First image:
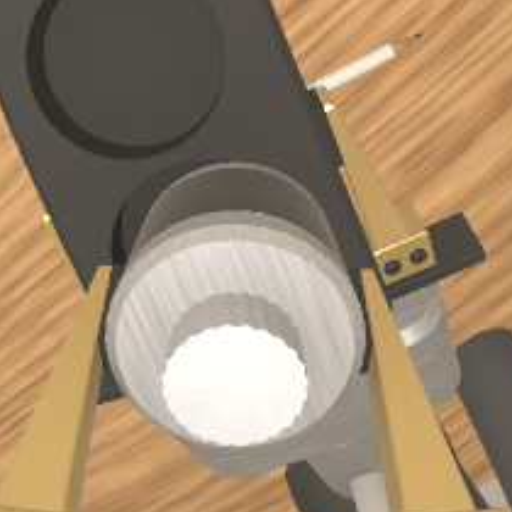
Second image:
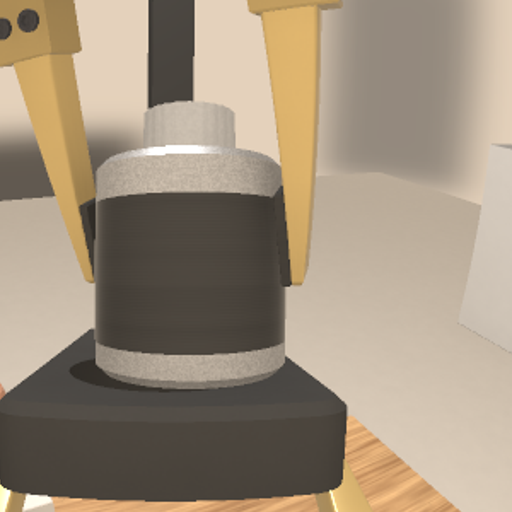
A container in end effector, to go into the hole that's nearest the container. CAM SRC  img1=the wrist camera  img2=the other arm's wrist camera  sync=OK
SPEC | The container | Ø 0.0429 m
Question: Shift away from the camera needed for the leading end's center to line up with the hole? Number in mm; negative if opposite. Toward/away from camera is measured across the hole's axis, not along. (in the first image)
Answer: 0.8
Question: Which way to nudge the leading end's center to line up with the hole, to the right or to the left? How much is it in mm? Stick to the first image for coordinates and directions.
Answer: Left, 6.1 mm
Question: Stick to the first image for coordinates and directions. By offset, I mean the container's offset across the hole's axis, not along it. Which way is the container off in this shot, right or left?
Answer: It's off to the right.
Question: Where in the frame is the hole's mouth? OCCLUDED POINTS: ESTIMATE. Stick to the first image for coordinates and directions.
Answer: (208, 253)
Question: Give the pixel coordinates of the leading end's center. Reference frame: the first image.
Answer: (236, 253)
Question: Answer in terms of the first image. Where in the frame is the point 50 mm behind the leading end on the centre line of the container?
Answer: (235, 359)
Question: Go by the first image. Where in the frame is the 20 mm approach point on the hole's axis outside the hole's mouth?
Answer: (204, 288)
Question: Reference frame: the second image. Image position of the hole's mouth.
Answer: (164, 369)
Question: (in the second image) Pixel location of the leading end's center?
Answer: (190, 369)
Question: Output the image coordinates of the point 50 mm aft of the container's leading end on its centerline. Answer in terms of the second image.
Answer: (189, 152)
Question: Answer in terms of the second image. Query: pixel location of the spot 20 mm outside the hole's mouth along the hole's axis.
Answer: (164, 284)
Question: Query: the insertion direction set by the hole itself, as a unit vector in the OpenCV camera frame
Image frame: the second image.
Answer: [0.00, 0.99, -0.12]
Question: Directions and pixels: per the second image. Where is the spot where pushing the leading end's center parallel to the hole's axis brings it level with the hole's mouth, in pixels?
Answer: (190, 371)
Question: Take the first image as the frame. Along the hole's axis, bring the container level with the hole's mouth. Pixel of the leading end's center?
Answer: (236, 252)
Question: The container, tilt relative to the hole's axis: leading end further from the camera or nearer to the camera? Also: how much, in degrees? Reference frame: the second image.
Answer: 0 degrees
